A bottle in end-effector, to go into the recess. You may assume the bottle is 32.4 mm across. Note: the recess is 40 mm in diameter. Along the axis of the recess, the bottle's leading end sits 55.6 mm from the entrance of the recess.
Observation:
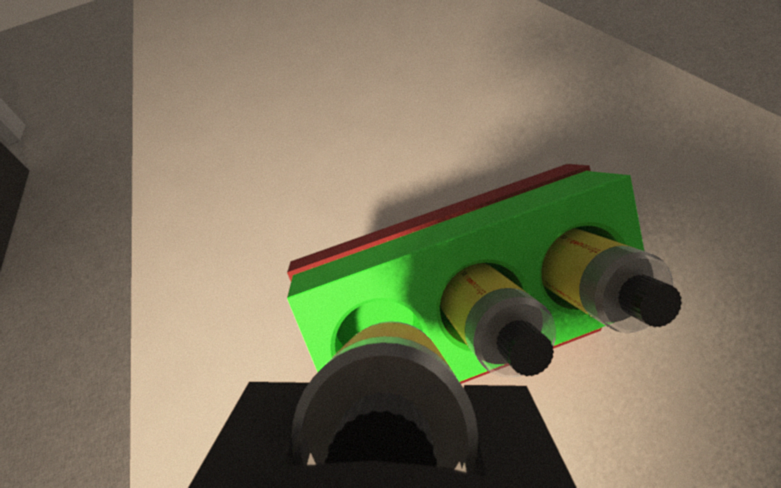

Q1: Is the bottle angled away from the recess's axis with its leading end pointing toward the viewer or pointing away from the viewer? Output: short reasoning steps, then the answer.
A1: If it were straight, the bottle would be seen about 30° from end-on
It's seen about 10° from end-on
Its tail end leans 30 - 10 = 20° toward the viewer, so its leading end points away from the viewer
Answer: Away
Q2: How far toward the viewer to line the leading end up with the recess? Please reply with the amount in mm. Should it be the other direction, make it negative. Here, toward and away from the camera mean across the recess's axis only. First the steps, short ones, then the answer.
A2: Leading end at (391, 373), recess at (380, 345)
Gap along the axis ≈ 55.6 mm
Pushed straight in, it lands at (373, 309)
Its miss has a component of 36.1 px toward the viewer
Scale that way ≈ 2.13 px/mm
Offset = 36.1 / 2.13 = 16.9 mm
Answer: -16.9
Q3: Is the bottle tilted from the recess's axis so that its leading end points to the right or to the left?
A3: Right
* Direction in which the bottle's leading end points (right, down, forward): [0.02, 0.11, 0.99]
